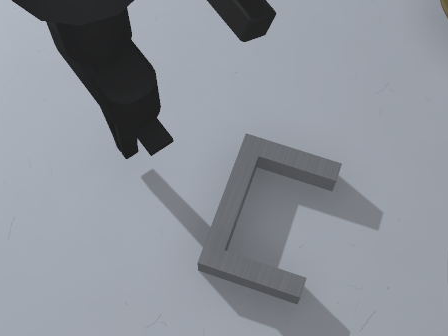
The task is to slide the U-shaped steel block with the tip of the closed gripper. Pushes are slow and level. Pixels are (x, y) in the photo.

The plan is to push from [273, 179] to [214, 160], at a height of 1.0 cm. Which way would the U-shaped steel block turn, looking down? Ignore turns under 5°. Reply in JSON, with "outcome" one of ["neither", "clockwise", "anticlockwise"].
{"outcome": "anticlockwise"}
